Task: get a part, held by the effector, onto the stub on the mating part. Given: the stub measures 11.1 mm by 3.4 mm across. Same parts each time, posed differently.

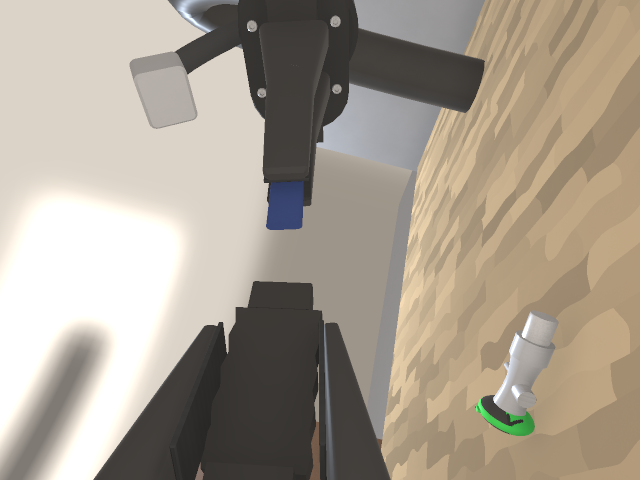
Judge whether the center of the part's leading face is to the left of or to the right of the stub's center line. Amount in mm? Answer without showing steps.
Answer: 1 mm right
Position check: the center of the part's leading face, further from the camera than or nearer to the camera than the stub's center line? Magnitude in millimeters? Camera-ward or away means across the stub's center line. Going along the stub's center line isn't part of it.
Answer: 12 mm further
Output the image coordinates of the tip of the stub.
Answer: (284, 225)

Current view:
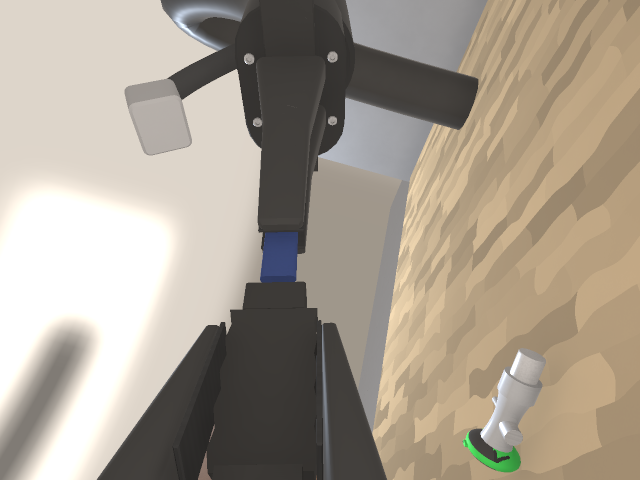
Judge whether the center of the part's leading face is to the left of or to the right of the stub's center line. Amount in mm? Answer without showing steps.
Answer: 0 mm
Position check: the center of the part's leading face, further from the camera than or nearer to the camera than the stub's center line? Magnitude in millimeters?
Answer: 0 mm
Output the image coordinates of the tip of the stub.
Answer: (278, 279)

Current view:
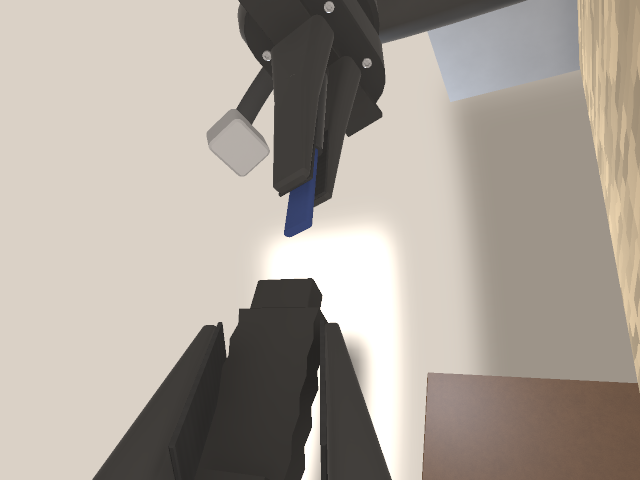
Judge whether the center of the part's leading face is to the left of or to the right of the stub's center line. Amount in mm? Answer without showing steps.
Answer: 0 mm
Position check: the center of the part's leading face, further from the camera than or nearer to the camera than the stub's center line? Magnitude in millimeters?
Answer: 0 mm
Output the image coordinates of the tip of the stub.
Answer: (297, 229)
